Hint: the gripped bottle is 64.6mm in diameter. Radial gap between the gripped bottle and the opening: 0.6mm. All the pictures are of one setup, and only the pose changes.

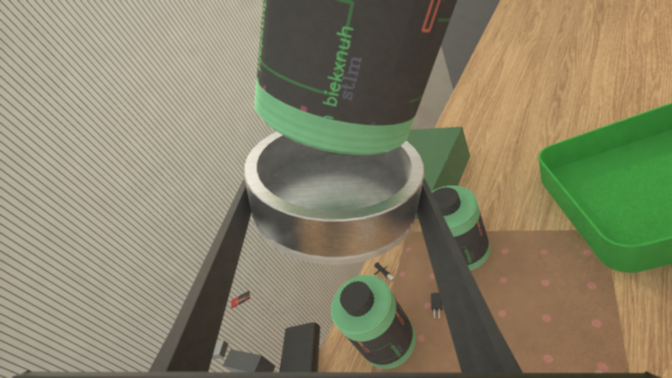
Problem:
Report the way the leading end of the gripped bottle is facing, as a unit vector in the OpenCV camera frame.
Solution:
[-0.20, 0.81, 0.55]
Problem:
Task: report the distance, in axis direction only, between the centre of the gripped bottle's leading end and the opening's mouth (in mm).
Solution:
15.4

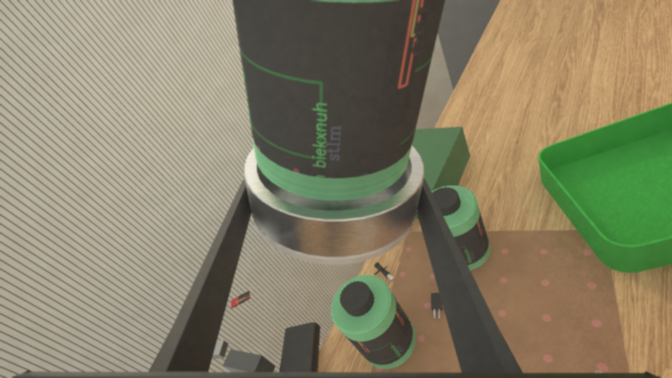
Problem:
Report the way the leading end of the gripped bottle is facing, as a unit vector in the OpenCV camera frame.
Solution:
[-0.03, 0.73, 0.68]
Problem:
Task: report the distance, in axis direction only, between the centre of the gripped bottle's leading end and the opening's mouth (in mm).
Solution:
3.0

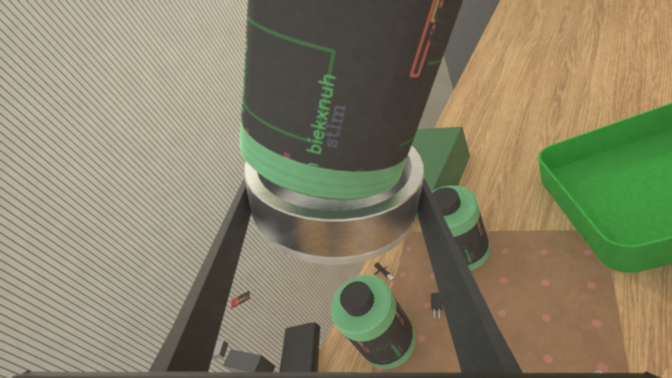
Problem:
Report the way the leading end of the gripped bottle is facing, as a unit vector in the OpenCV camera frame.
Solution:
[-0.19, 0.82, 0.54]
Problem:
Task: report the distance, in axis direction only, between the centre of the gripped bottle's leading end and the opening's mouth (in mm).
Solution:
6.4

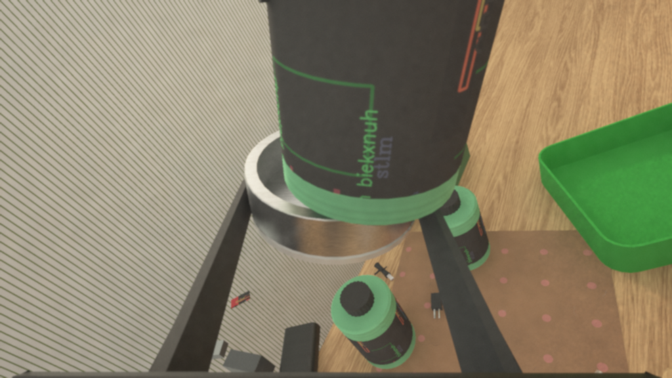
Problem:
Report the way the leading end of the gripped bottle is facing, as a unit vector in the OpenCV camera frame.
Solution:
[0.00, 0.79, 0.61]
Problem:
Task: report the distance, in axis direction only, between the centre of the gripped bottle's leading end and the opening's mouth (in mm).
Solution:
4.3

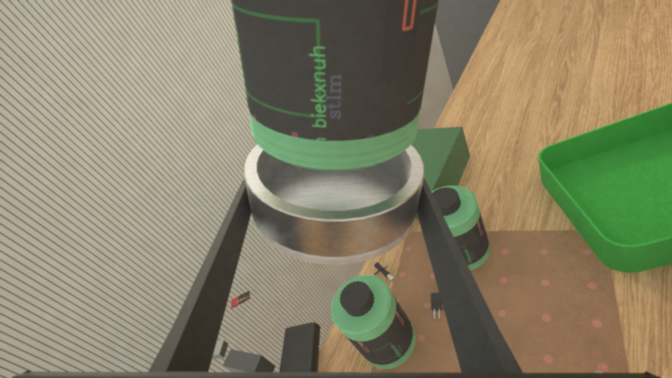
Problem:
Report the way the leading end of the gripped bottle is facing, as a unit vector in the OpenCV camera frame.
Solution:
[0.00, 0.79, 0.61]
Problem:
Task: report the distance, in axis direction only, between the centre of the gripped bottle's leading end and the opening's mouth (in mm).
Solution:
15.4

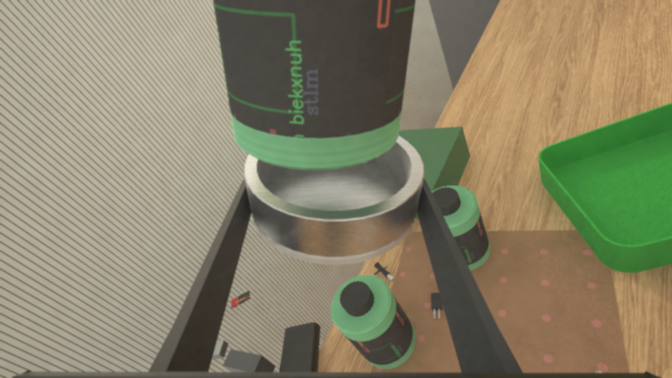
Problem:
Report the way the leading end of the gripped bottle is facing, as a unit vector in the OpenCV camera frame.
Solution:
[-0.01, 0.83, 0.55]
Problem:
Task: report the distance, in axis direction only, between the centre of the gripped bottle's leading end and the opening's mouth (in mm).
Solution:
13.9

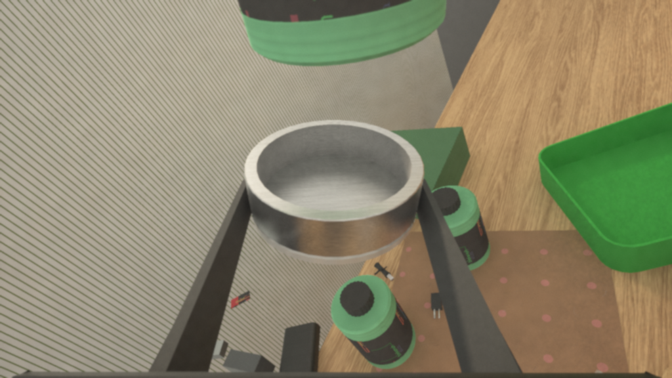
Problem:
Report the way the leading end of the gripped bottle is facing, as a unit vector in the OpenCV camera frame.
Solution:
[0.14, 0.74, 0.65]
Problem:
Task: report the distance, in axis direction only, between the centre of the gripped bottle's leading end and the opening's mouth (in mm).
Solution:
52.3

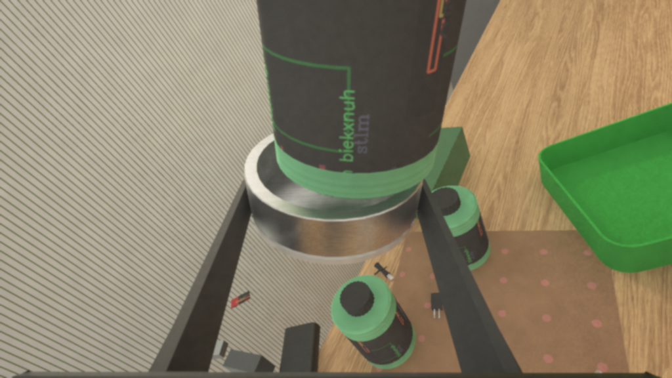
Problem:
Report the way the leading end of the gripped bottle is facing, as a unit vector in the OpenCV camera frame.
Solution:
[0.02, 0.79, 0.62]
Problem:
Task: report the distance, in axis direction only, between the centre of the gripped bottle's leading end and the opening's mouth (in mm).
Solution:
4.2
